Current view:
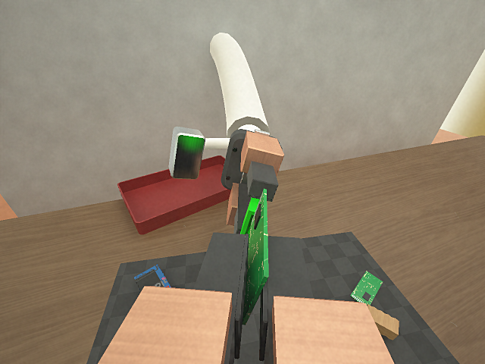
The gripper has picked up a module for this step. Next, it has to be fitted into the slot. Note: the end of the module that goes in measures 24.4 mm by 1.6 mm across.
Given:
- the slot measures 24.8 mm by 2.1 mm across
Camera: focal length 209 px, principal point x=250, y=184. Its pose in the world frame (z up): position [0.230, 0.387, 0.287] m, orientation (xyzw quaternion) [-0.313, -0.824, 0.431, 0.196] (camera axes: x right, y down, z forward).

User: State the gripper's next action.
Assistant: Tilt the module's rear end 4 degrees left and 3 degrees to the far side, pivoting on its tip. Move the module 3.6 mm left and 26.7 mm to the far side. Then push it straight in.
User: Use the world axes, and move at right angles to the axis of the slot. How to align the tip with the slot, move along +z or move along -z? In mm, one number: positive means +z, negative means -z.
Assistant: -26.2
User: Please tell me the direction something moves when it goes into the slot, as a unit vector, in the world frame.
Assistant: [-0.77, -0.63, -0.10]
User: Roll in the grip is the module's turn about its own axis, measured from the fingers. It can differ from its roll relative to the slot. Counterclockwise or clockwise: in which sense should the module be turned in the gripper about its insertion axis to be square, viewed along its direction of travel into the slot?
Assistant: Counterclockwise
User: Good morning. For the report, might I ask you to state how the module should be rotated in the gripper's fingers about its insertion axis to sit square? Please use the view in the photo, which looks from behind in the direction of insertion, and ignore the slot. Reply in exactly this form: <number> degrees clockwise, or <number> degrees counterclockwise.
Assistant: 15 degrees counterclockwise
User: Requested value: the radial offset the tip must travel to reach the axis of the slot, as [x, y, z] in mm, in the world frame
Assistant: [5.7, -2.9, -26.2]
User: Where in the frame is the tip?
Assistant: x=258, y=207
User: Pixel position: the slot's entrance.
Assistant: x=248, y=229
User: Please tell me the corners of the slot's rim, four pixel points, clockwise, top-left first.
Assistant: x=251, y=214, x=254, y=215, x=245, y=242, x=242, y=241
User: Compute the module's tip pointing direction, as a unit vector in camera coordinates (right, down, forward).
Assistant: [0.06, -0.42, 0.91]
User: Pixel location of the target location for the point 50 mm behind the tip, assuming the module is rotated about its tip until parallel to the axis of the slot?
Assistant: x=245, y=284
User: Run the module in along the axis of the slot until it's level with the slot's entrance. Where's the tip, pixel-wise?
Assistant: x=260, y=197
